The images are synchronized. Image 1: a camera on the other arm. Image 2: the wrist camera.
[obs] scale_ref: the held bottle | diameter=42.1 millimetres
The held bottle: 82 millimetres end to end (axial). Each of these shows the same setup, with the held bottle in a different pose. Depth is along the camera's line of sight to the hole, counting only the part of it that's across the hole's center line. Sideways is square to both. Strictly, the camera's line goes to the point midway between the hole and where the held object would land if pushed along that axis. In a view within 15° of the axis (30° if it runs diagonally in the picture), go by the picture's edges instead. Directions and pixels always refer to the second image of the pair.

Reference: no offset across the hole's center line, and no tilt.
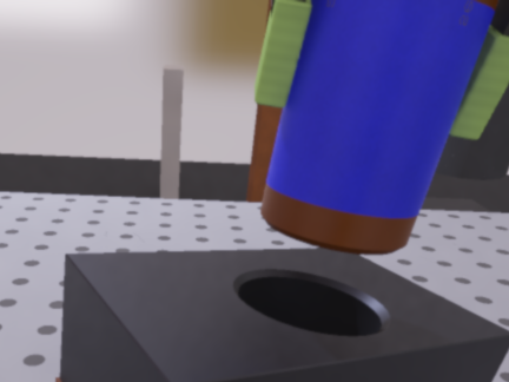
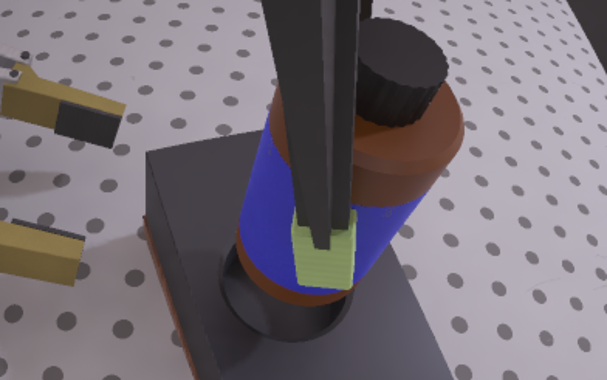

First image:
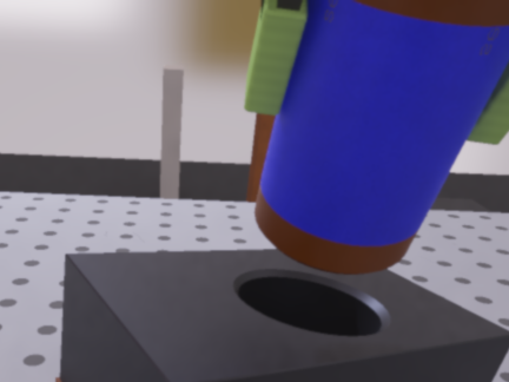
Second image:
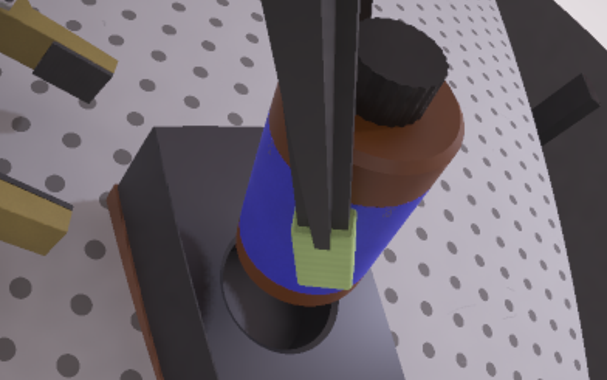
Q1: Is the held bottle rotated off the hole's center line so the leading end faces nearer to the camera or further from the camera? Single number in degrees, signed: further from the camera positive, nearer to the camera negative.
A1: +12
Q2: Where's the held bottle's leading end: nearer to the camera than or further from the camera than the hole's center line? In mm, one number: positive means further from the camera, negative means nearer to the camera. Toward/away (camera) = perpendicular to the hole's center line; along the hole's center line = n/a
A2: -3.2
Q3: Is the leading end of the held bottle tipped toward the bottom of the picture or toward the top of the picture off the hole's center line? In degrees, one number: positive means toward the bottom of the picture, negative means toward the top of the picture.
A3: +16
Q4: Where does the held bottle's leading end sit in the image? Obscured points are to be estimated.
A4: [301, 246]

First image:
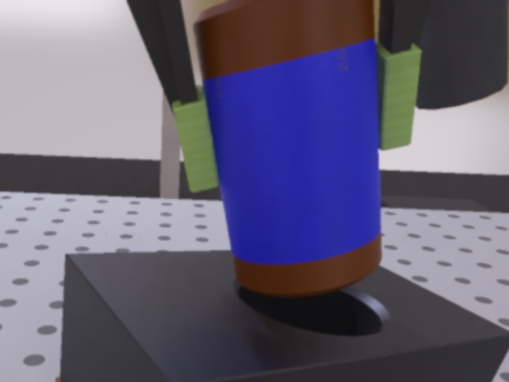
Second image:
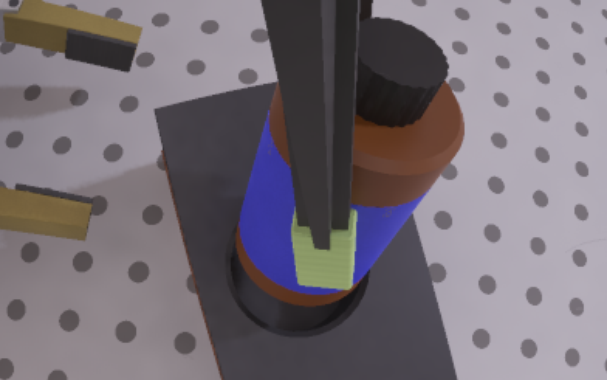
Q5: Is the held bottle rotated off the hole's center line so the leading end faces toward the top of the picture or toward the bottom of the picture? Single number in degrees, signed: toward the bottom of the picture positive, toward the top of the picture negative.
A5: +20
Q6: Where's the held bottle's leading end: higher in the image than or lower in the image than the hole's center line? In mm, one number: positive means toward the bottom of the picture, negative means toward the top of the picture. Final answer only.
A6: -4.2
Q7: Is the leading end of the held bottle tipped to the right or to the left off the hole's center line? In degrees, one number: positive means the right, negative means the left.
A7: -5
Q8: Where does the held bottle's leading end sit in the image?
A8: [301, 246]
